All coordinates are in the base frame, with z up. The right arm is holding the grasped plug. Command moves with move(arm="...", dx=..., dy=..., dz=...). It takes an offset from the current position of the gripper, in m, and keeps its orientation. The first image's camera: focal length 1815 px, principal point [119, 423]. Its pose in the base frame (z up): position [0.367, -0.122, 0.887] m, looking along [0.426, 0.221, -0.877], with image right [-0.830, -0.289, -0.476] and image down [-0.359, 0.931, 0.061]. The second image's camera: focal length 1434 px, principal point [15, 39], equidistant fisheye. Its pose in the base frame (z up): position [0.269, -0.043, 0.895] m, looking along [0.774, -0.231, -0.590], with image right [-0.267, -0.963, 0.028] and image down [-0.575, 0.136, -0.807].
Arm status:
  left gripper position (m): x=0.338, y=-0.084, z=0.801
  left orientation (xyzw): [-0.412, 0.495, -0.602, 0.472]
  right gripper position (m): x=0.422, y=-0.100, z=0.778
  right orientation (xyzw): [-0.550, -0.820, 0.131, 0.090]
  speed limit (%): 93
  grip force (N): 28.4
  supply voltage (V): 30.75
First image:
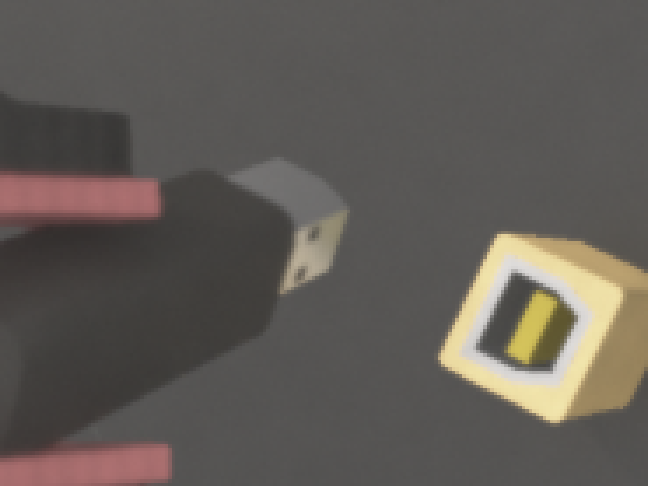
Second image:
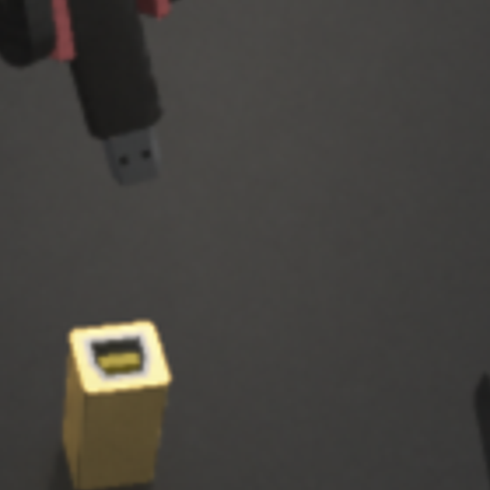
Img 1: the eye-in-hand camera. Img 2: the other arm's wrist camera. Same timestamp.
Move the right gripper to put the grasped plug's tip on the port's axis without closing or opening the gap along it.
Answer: move(arm="right", dx=-0.013, dy=0.005, dz=0.000)
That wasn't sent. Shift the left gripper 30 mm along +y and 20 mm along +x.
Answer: move(arm="left", dx=0.020, dy=0.030, dz=0.000)
